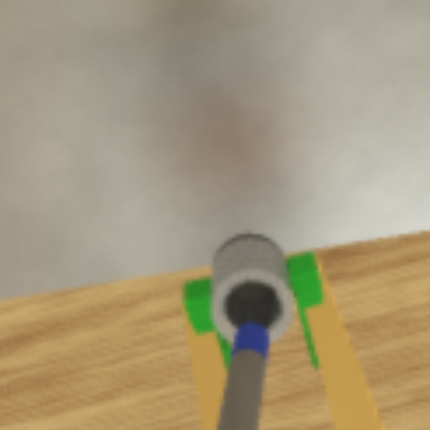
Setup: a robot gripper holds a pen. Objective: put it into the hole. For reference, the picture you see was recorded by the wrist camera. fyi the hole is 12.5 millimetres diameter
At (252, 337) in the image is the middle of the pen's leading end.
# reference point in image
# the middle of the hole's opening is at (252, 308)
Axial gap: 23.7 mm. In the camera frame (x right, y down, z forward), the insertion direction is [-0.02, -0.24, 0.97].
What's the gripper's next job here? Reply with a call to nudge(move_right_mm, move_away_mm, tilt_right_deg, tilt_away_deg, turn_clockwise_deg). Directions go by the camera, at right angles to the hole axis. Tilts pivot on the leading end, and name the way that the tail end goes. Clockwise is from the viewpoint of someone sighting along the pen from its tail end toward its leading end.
nudge(0.5, 2.6, 6, -4, 0)
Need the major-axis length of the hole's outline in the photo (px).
55 px
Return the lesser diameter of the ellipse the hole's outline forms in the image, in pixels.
52 px
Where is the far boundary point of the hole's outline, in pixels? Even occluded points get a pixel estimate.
(254, 334)
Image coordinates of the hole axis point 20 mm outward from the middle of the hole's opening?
(255, 341)
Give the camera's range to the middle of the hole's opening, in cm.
26.9 cm
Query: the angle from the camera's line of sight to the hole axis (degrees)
20 degrees
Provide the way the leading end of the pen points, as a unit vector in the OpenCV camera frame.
[0.07, -0.32, 0.95]
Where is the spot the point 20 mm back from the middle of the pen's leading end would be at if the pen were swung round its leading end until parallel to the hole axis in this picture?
(255, 376)
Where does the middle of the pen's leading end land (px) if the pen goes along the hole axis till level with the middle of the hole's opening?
(249, 298)
